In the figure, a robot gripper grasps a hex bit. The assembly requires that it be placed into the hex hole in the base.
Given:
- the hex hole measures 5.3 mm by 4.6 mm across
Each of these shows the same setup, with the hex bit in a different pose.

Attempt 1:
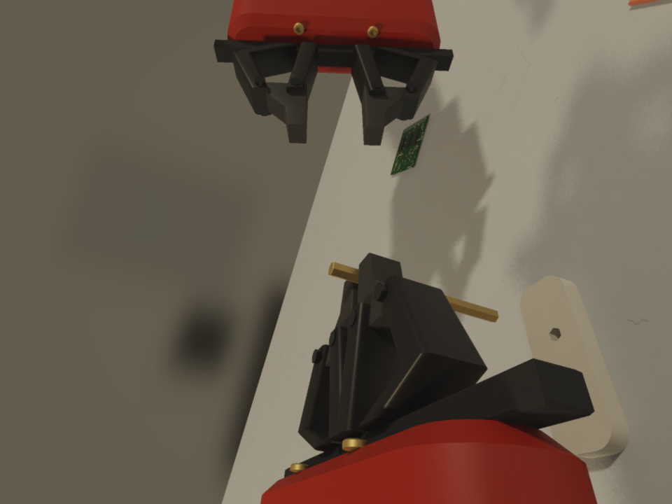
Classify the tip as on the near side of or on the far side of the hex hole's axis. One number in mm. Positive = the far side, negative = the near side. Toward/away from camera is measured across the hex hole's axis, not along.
0
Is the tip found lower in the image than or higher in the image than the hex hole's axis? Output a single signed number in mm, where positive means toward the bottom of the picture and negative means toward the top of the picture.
0
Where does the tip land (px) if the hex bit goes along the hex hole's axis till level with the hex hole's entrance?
(555, 334)
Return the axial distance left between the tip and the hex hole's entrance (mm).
27

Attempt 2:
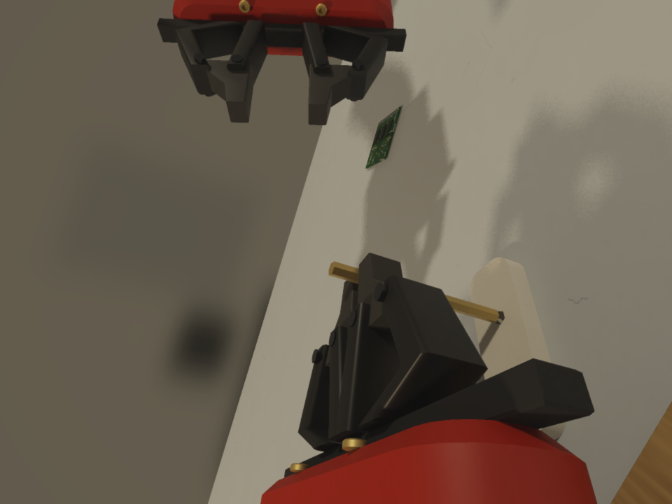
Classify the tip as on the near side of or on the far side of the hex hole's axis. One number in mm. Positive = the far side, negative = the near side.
0
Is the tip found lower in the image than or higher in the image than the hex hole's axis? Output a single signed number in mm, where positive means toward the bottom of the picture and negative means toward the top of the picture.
0
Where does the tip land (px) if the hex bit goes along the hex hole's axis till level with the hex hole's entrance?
(499, 317)
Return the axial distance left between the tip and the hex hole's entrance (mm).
2

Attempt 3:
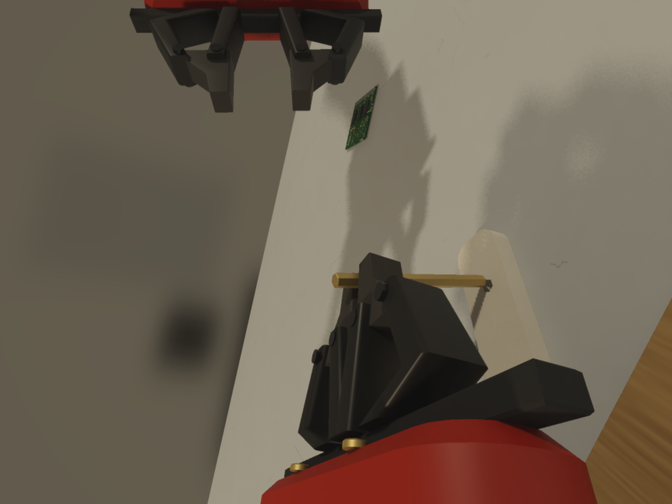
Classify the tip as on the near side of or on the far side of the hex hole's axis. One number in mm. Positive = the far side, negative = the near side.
1
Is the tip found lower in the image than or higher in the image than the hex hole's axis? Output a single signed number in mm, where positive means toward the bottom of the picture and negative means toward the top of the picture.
-1
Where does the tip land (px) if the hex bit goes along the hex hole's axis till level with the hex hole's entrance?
(486, 282)
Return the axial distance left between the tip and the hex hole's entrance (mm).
2

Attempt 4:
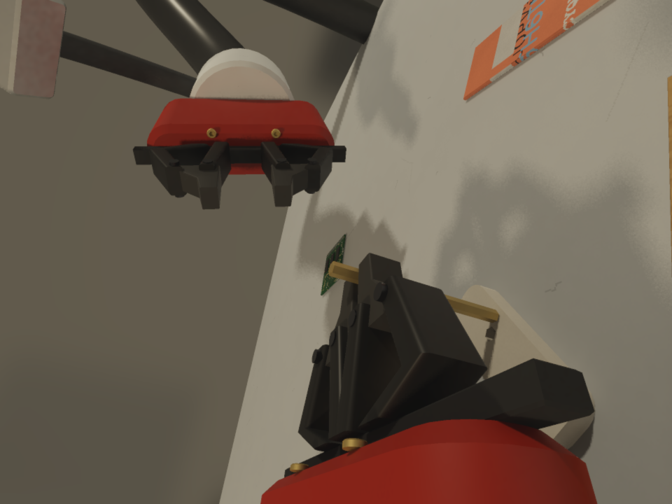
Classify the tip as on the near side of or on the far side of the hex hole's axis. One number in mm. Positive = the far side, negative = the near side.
0
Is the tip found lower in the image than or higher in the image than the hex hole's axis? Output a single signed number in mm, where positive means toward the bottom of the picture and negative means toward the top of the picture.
-6
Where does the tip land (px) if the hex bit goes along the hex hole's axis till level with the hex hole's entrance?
(495, 316)
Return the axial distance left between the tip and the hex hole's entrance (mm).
0

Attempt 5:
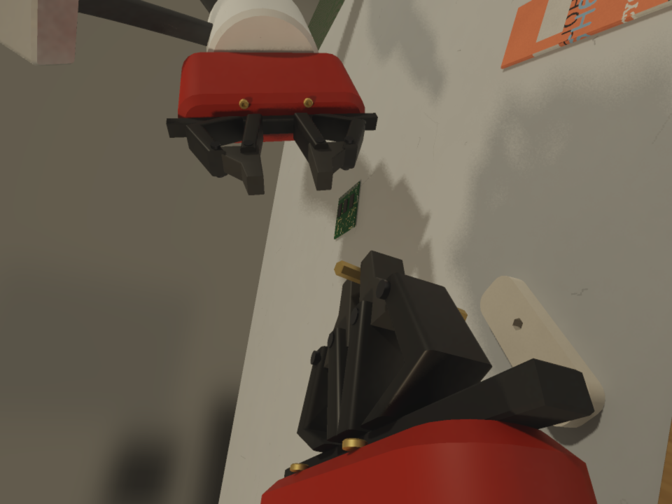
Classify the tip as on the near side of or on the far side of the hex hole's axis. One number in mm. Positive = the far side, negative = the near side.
1
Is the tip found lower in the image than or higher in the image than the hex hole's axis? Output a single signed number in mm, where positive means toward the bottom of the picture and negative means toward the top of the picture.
1
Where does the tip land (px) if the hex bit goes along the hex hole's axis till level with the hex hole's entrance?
(515, 326)
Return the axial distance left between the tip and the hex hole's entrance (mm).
26
